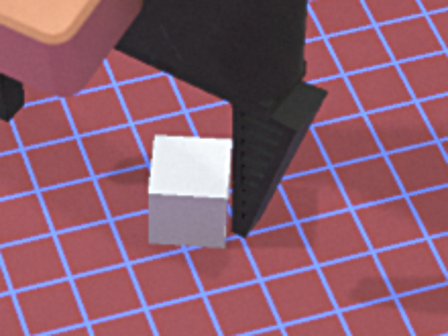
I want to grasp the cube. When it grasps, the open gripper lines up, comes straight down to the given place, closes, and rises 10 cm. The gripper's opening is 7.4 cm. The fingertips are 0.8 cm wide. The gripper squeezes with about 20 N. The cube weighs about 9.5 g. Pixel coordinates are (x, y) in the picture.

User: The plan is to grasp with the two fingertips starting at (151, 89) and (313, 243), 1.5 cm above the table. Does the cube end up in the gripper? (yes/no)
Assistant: no
